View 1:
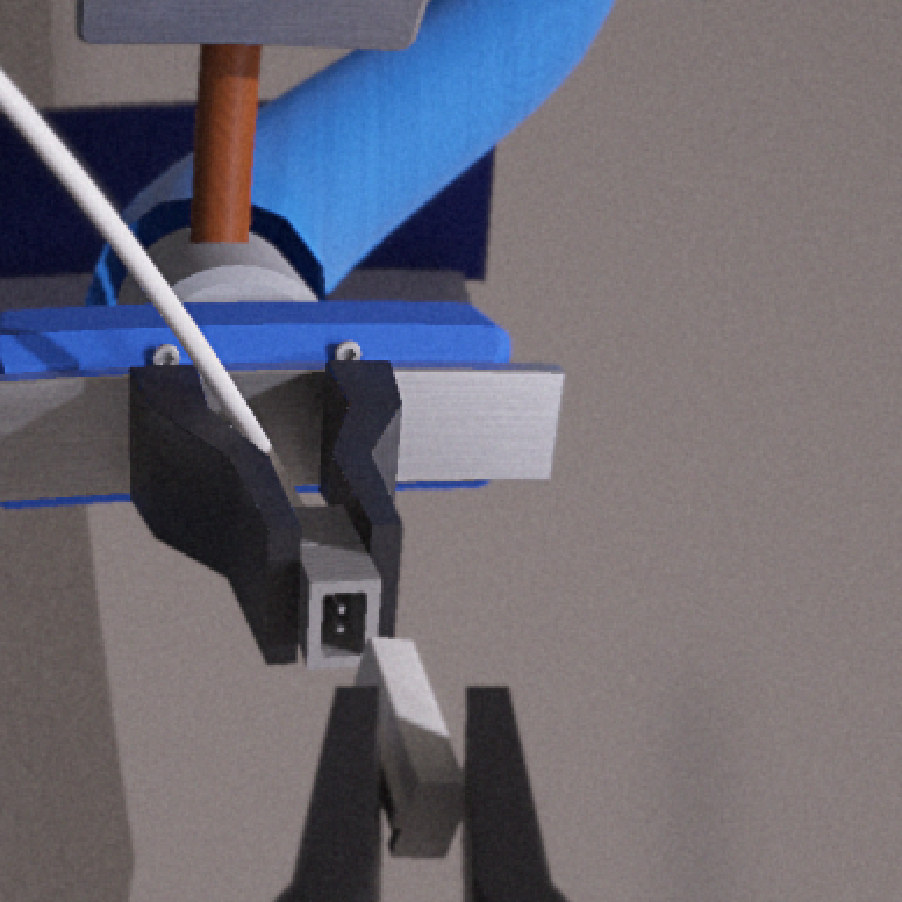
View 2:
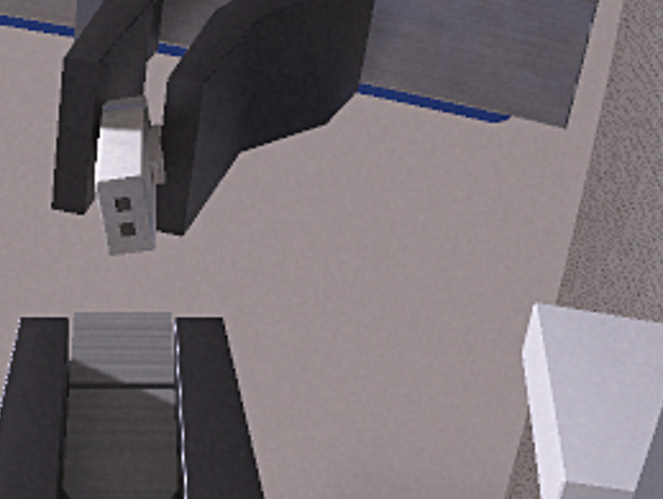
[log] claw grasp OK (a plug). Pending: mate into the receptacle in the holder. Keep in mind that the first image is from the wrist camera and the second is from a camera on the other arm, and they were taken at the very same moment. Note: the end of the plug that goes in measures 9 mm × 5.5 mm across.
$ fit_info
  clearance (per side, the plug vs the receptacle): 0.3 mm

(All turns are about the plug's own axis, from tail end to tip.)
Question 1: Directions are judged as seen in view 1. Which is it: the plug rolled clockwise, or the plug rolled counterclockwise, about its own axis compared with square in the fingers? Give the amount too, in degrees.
16° clockwise
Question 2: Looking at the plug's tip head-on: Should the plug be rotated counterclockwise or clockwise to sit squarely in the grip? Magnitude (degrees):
16° clockwise
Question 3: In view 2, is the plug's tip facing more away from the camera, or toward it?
Toward
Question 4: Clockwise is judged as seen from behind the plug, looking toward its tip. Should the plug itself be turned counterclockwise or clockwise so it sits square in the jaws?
Counterclockwise
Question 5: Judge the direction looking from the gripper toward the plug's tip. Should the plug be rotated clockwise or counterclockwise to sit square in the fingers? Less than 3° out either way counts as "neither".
Counterclockwise
